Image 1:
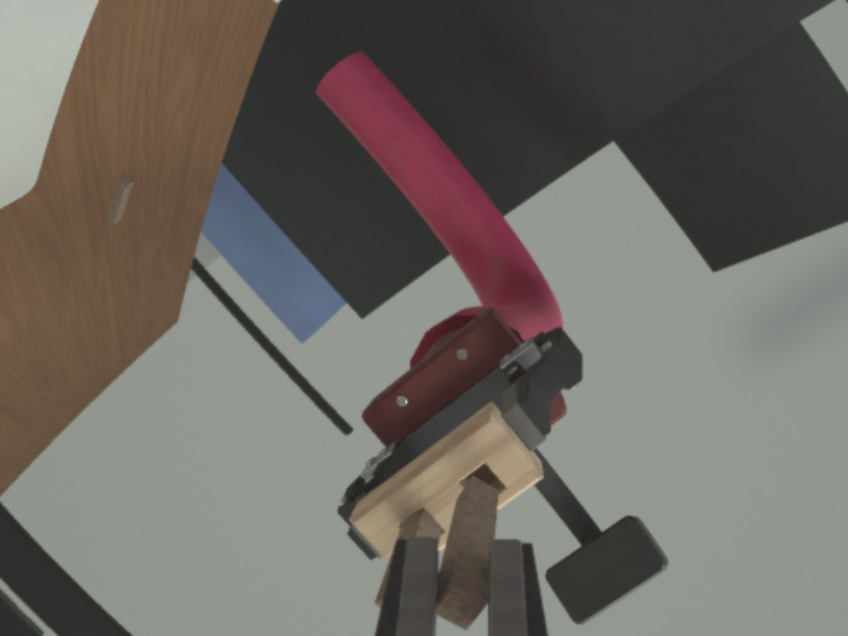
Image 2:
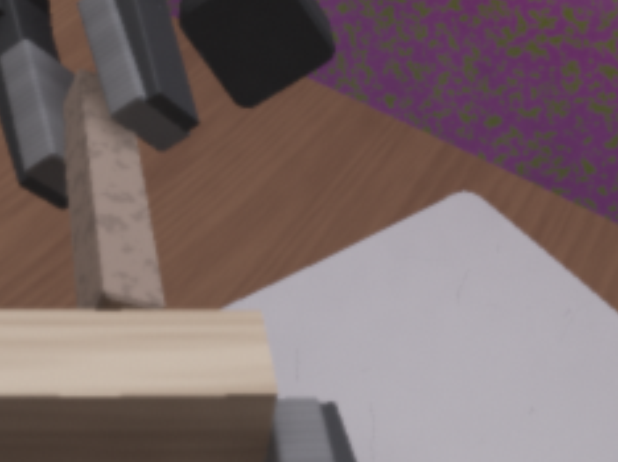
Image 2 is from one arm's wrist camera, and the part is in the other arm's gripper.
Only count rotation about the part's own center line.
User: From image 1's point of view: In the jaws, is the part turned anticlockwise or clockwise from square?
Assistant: clockwise
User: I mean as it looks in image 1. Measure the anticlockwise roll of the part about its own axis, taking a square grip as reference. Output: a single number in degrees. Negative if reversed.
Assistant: -29.5
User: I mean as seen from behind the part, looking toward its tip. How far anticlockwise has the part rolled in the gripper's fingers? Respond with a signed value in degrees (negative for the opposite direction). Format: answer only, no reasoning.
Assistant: -29.5
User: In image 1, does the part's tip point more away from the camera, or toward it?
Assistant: away
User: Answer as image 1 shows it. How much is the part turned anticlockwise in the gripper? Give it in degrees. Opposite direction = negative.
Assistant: -29.5
